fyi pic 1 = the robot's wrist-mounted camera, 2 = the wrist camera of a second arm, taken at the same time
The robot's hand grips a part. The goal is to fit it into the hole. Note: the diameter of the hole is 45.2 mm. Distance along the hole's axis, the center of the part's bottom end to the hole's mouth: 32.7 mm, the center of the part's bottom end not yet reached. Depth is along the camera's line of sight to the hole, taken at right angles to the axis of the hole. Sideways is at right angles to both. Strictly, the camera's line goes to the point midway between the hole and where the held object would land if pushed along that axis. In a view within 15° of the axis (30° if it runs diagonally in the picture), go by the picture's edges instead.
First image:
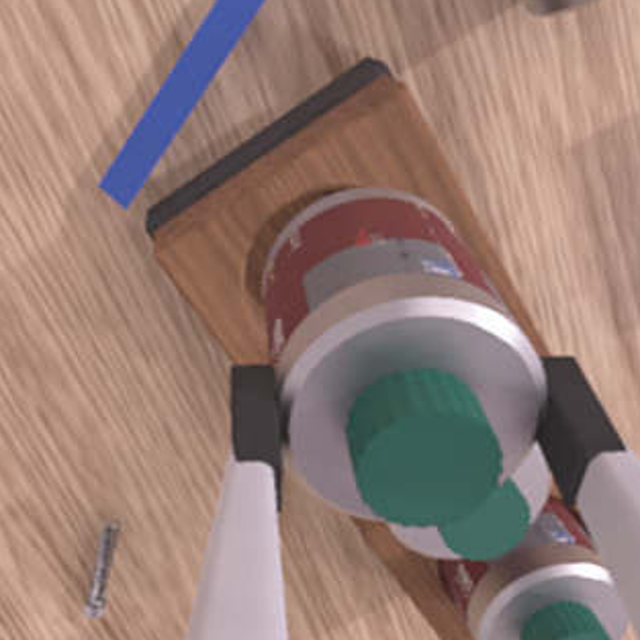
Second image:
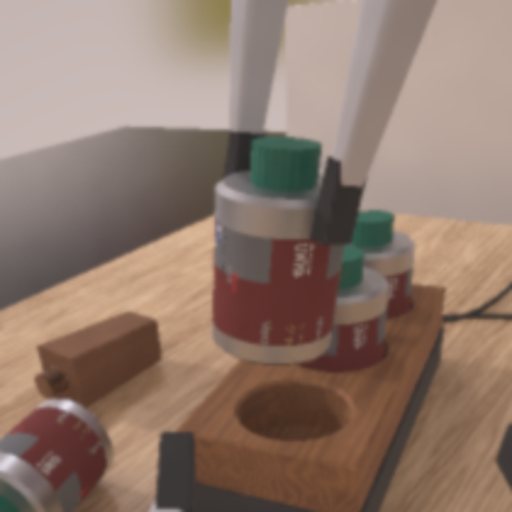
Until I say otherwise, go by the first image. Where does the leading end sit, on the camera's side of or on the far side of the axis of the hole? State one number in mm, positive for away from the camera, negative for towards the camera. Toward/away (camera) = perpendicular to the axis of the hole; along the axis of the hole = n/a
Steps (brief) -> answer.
The first image: leading end at (362, 281), hole at (332, 277)
The second image: leading end at (270, 340), hole at (293, 407)
Let g be the gap along the axis, d the offset away from the first image's camera, and s the offset to the right in the first image
s ≈ 5.4 mm
In the first image it looks 4.0 mm out along the axis: 0.37 g + 0.93 d - 0.03 s = 4.0
In the second image it looks 24.7 mm out along the axis: 0.85 g + 0.48 d + 0.2 s = 24.7
Solving: g = 32.6 mm, d = -8.5 mm
=> -8.5

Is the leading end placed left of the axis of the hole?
no

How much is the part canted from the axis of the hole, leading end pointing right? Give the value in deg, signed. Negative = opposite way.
6

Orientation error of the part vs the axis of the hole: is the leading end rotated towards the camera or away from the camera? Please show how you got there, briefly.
Leading end at (362, 281)
50 mm back along its center line: (406, 408)
If it were straight, that would be at (428, 384)
The difference has a component of 11.3 px away from the camera
At about 5.26 px/mm, that's 11.3 / 5.26 = 2.1 mm
Its rear end leans asin(2.1 / 50) = 2° that way, so its leading end points towards the camera
=> towards
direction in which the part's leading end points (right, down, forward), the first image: [0.00, -0.52, 0.86]
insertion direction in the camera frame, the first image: [-0.06, -0.44, 0.90]
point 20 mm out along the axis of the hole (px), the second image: (293, 363)
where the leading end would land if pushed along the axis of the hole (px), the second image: (272, 416)
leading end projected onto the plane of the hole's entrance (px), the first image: (334, 238)

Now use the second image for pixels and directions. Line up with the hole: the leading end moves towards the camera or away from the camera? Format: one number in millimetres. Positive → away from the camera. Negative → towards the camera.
5.9

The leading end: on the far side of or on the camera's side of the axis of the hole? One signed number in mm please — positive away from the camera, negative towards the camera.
-5.9
